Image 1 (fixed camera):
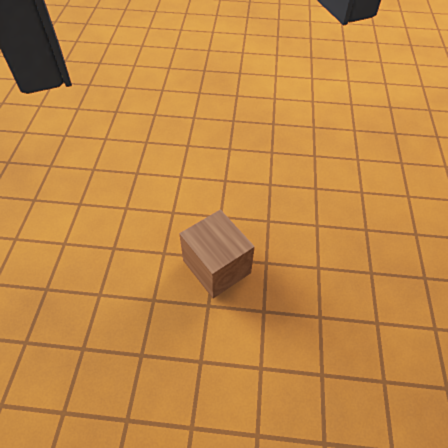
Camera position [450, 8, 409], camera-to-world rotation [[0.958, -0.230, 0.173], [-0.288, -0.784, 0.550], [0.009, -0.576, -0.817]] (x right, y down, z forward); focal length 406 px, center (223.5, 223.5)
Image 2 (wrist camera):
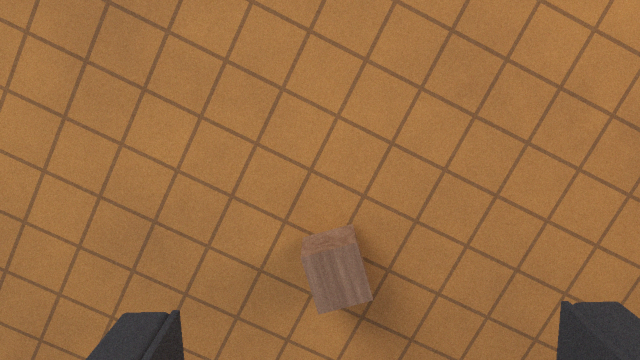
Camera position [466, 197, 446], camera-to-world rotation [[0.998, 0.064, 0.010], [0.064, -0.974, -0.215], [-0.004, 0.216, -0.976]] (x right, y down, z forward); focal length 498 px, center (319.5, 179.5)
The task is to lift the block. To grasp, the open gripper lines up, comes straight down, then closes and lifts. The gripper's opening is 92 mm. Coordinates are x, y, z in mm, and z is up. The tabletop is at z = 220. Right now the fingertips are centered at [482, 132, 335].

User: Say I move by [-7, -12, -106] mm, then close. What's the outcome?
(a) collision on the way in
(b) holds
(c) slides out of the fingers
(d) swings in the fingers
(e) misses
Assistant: b

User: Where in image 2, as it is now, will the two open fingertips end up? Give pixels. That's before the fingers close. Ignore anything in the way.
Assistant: [231, 244] and [432, 239]

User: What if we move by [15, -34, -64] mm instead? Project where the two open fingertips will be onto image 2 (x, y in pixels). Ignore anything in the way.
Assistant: [266, 339] and [505, 334]

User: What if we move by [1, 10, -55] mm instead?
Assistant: [227, 235] and [491, 228]

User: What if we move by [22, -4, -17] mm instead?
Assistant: [278, 331] and [606, 324]

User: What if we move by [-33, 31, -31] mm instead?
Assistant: [100, 186] and [413, 178]

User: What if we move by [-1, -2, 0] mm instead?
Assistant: [179, 353] and [551, 345]

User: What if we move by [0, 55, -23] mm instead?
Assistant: [207, 117] and [552, 108]

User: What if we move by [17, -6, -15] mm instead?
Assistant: [257, 338] and [587, 331]

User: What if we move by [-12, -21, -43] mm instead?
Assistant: [183, 330] and [453, 324]
